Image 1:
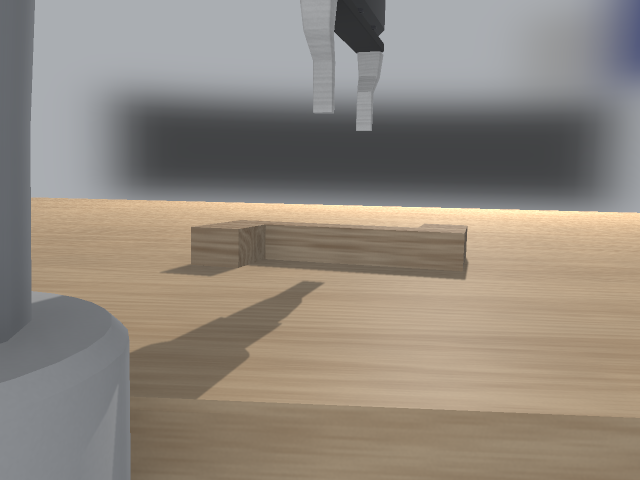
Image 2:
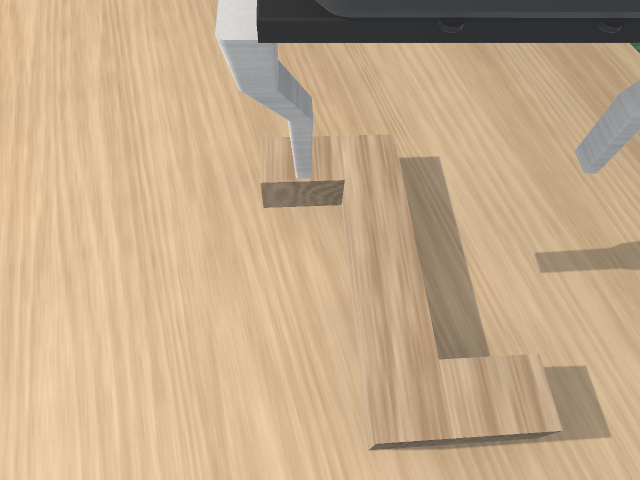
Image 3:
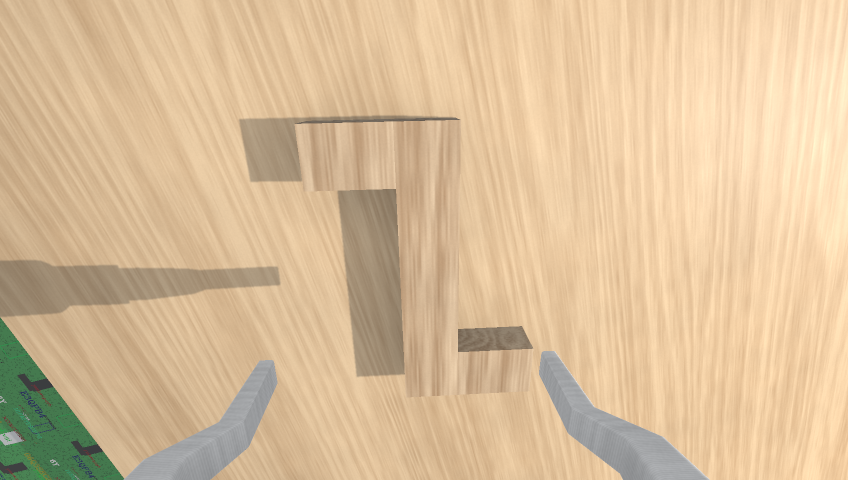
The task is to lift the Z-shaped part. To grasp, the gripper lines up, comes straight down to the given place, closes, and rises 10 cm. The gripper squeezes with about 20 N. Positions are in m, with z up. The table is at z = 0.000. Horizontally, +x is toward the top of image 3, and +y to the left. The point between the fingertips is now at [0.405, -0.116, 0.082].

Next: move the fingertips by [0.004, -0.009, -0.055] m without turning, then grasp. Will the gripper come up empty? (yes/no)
yes

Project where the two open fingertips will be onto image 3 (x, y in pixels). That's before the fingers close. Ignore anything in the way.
[331, 284] and [520, 280]
